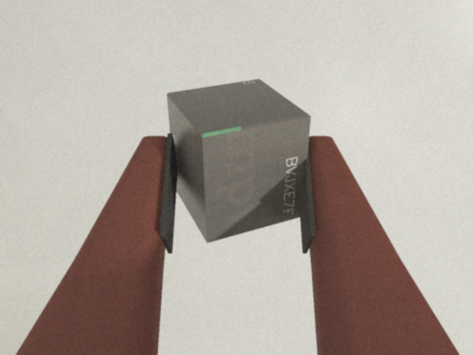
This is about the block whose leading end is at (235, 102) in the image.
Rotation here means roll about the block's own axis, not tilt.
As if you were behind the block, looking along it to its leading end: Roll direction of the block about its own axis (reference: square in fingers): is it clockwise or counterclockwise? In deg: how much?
Clockwise, 24°
